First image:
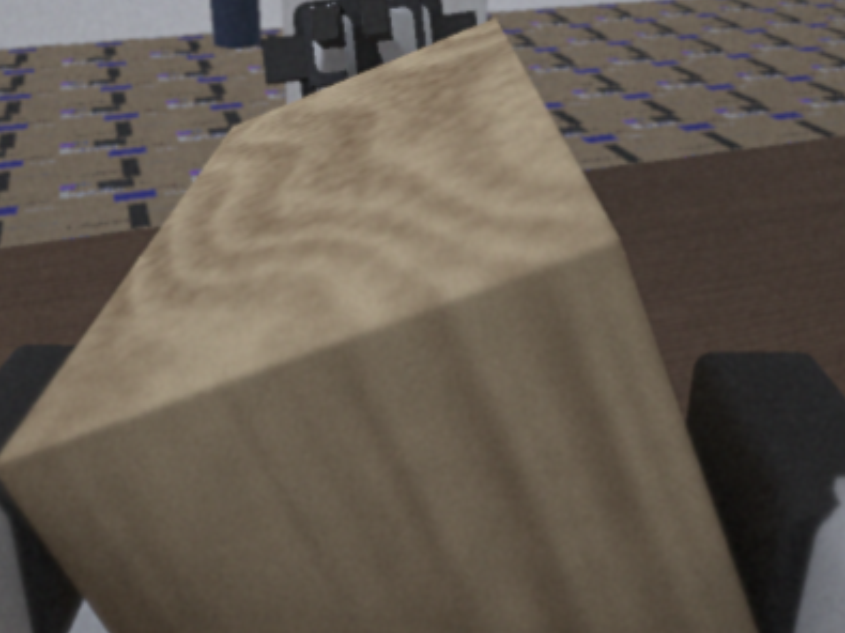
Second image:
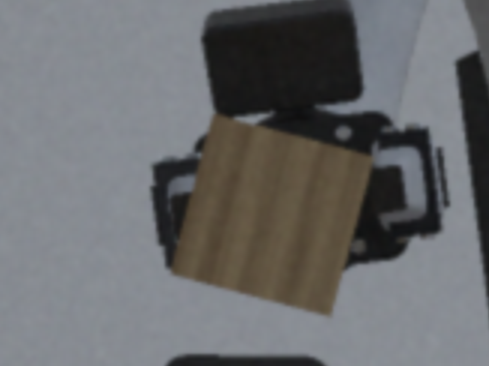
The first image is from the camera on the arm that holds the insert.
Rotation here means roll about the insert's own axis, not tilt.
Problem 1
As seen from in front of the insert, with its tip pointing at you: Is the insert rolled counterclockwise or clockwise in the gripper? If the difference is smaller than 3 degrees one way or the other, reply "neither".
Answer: clockwise

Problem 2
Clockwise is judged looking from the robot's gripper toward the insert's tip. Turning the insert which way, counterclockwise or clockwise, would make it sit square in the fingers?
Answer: clockwise
